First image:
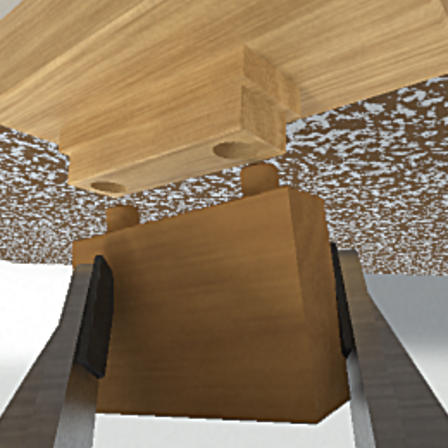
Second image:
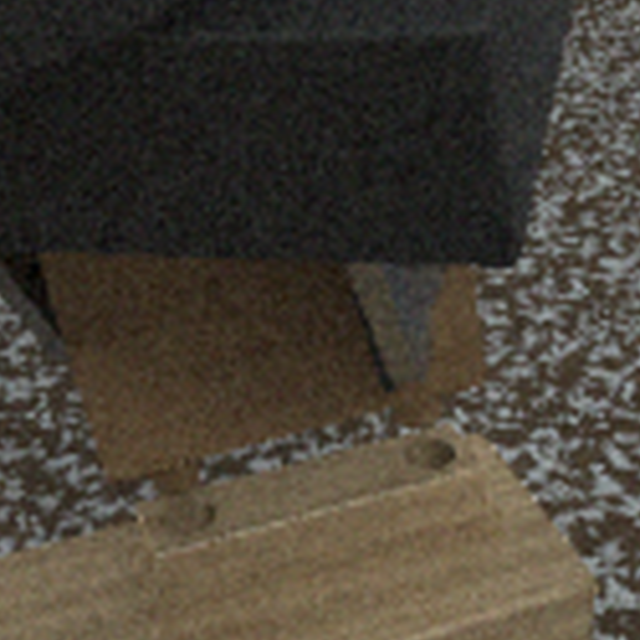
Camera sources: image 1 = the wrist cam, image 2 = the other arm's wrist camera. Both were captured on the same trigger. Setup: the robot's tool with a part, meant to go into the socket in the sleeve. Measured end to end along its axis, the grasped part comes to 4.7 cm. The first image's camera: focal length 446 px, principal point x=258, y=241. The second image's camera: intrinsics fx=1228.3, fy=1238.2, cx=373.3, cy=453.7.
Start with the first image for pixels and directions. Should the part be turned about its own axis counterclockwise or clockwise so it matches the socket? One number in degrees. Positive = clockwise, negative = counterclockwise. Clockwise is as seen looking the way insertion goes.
-5
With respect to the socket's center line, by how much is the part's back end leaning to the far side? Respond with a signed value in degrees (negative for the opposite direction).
+2
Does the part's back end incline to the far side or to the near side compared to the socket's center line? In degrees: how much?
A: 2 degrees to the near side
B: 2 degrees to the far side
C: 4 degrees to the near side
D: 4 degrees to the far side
B
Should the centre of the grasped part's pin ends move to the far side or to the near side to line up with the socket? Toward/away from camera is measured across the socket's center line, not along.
Near side
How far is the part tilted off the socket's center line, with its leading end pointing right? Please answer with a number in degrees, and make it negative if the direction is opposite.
-8
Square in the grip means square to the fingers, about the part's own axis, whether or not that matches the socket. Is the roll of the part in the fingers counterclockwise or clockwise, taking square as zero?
Counterclockwise
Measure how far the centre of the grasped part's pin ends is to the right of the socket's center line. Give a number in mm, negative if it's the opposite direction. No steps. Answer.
+4.2
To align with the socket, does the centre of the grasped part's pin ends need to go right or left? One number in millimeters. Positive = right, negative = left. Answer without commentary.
-4.2
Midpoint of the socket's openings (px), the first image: x=164, y=171
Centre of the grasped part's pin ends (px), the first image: x=183, y=189
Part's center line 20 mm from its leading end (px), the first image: x=192, y=279
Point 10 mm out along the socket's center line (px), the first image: x=161, y=217
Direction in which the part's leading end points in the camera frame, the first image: [-0.12, -0.99, 0.12]
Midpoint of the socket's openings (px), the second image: x=312, y=484
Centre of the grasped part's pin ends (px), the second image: x=300, y=450
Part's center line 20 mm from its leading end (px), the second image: x=276, y=335
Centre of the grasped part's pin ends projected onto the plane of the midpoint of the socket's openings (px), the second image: x=301, y=463
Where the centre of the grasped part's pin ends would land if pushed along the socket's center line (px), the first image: x=183, y=178
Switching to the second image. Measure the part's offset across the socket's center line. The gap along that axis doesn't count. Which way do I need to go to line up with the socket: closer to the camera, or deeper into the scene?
Closer to the camera.
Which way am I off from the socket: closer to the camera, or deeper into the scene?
Deeper into the scene.
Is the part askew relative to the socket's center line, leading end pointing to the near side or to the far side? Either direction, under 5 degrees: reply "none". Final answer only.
Near side
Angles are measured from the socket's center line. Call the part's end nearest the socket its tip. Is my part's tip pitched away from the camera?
No.
